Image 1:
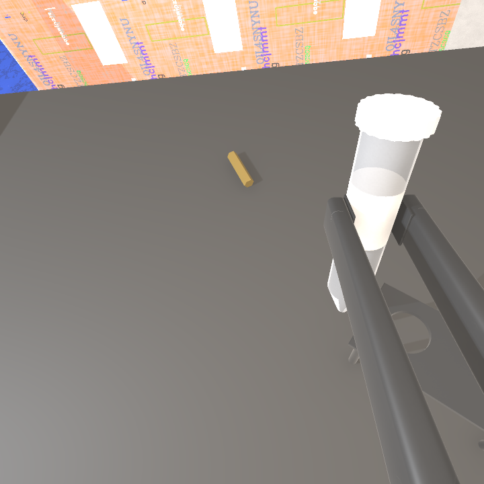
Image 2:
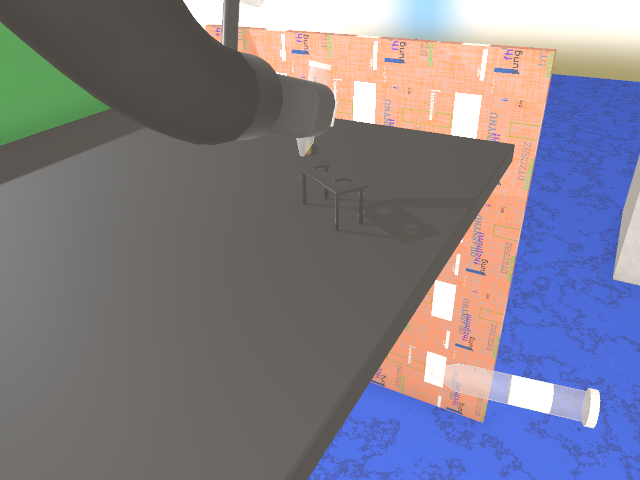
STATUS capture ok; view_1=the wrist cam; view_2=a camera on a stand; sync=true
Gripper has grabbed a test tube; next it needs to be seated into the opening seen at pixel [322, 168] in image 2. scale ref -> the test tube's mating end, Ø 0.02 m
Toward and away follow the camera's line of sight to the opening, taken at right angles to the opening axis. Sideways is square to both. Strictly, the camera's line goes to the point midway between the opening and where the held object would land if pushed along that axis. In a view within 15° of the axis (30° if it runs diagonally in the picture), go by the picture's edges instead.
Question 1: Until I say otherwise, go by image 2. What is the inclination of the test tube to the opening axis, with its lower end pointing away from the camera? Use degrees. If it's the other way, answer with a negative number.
-12

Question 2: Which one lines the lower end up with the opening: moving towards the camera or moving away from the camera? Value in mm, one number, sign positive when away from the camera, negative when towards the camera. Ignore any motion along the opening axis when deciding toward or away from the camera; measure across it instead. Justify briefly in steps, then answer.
Image 2: lower end at (301, 155), opening at (322, 168)
Image 1: lower end at (342, 308), opening at (407, 331)
Let g be the gap along the axis, d the offset away from image 2's camera, and s the offset to the right in image 2
s ≈ -24.1 mm
In image 2 it looks 15.2 mm out along the axis: 0.93 g + 0.38 d + 0.01 s = 15.2
In image 1 it looks -30.0 mm across the axis (right is positive): -0.96 d + 0.29 s = -30.0
Solving: g = 6.8 mm, d = 24.0 mm
Answer: -24.0

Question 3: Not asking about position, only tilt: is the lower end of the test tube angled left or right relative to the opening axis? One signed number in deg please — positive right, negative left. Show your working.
Lower end at (301, 155)
50 mm back along its center line: (310, 113)
If it were straight, that would be at (300, 114)
The difference has a component of 9.8 px right
At about 0.87 px/mm, that's 9.8 / 0.87 = 11.3 mm
Its tail end leans asin(11.3 / 50) = 13° that way, so its lower end points left
Answer: -13
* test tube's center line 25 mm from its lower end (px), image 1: (350, 277)
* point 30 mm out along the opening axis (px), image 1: (425, 312)
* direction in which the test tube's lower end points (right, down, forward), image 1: [0.03, 0.74, 0.68]
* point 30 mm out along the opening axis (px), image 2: (322, 143)
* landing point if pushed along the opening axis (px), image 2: (302, 161)
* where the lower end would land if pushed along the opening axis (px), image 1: (340, 312)

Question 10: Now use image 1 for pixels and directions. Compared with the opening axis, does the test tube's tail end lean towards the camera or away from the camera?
away

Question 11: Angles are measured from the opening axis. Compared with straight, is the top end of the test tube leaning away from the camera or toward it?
Away
